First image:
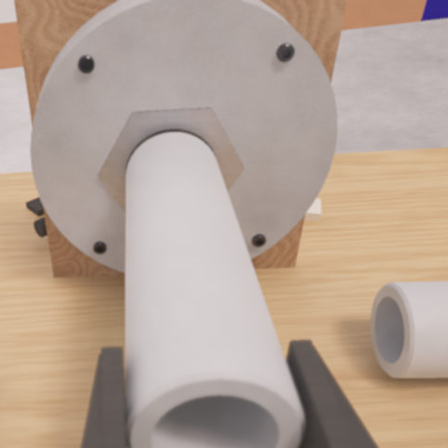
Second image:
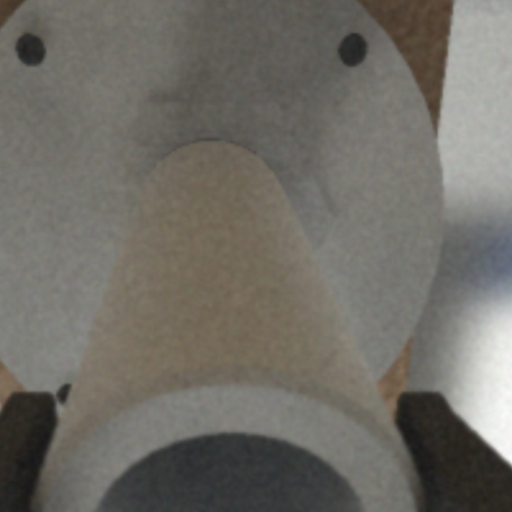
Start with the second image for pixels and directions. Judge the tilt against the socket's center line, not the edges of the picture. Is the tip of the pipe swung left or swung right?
It's swung left.

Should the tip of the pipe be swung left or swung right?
It should be swung right.

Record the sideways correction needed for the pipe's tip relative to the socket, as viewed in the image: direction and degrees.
Right, 1.6°

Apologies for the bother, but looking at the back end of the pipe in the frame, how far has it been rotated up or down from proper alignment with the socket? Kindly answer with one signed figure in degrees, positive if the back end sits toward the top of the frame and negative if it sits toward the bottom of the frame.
-3.8°
